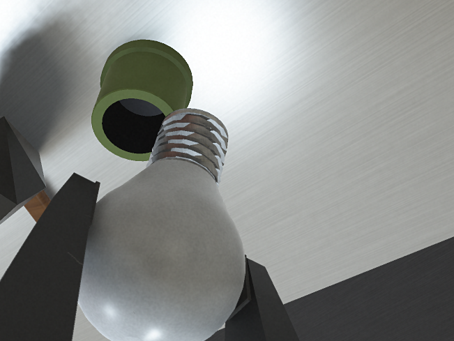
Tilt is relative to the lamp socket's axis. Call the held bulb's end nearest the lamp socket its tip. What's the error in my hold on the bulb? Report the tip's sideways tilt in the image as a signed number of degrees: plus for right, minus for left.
5°
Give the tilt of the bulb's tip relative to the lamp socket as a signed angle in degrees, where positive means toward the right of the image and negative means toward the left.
+5°
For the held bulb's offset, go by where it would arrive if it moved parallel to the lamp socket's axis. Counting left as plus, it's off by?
-22.3 mm
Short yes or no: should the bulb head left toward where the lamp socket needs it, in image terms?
Yes
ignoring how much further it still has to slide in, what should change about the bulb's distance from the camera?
make it farther
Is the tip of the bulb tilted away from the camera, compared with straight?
No
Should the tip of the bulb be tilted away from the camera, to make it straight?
Yes
